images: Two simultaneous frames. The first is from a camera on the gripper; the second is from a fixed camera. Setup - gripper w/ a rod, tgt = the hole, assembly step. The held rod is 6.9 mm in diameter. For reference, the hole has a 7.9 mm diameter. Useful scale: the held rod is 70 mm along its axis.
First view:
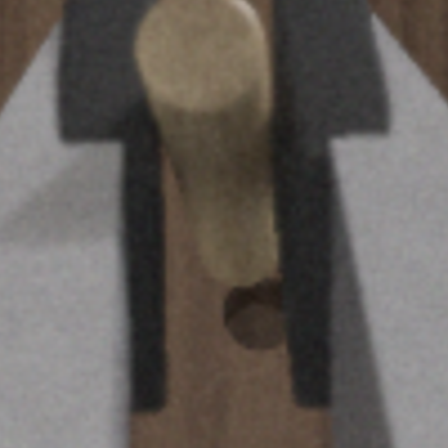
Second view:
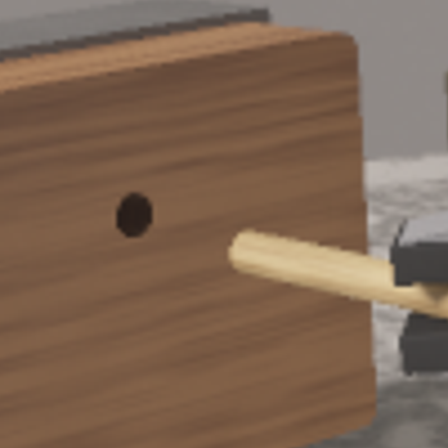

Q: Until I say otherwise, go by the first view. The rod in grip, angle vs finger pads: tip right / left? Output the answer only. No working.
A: Right

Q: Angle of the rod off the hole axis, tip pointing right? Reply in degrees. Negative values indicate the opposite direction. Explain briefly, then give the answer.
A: Tip at [239, 249]
50 mm back along its center line: [216, 127]
If it were straight, that would be at [237, 89]
The difference has a component of 21.3 px left
At about 15.86 px/mm, that's 21.3 / 15.86 = 1.3 mm
Its rear end leans asin(1.3 / 50) = 1° that way, so its tip points right
Final answer: 1

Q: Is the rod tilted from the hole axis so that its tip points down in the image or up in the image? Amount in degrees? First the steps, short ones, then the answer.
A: Tip at [239, 249]
50 mm back along its center line: [216, 127]
If it were straight, that would be at [237, 89]
The difference has a component of 37.1 px down in the image
At about 15.26 px/mm, that's 37.1 / 15.26 = 2.4 mm
Its rear end leans asin(2.4 / 50) = 3° that way, so its tip points up in the image
Final answer: Up, 3°

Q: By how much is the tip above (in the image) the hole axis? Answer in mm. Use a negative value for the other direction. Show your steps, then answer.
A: Tip at [239, 249], hole at [260, 312]
Gap along the axis ≈ 30.4 mm
Pushed straight in, it lands at [240, 309]
Its miss has a component of 3.9 px up in the image
Scale that way ≈ 9.65 px/mm
Offset = 3.9 / 9.65 = 0.4 mm
Final answer: 0.4
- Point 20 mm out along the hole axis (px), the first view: [262, 275]
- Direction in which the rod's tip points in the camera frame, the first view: [0.07, 0.20, 0.98]
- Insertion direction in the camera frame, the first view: [0.04, 0.25, 0.97]
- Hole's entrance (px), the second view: [134, 215]
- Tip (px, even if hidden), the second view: [244, 251]
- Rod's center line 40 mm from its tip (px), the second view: [418, 289]
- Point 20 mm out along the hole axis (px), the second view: [206, 230]
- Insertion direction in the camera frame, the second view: [-0.70, -0.09, 0.70]
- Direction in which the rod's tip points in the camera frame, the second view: [-0.74, -0.11, 0.67]
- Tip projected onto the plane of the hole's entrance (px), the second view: [133, 227]
